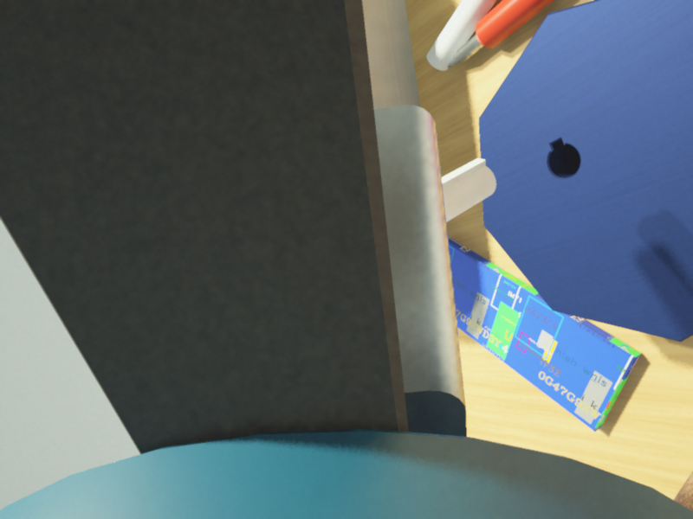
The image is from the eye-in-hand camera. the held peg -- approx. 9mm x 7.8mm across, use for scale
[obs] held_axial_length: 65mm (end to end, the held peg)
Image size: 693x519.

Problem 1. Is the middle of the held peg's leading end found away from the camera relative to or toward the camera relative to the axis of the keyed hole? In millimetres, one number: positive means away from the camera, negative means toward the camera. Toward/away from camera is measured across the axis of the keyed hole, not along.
-1
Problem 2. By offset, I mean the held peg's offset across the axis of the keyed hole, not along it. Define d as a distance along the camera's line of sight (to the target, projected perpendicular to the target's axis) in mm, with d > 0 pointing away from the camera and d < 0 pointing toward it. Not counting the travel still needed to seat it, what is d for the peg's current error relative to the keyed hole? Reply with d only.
-1
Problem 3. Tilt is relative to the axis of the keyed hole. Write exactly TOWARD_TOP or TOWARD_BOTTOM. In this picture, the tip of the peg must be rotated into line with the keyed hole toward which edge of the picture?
TOWARD_BOTTOM
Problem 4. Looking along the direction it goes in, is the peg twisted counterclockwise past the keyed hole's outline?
No.
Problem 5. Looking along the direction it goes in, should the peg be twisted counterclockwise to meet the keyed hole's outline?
Yes.
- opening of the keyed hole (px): (563, 161)
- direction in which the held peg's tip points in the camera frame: [0.76, -0.44, 0.48]
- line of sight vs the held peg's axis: 43.5 deg
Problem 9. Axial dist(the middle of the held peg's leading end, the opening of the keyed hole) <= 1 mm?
no
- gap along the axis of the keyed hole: 34 mm
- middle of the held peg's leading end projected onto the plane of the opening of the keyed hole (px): (565, 160)
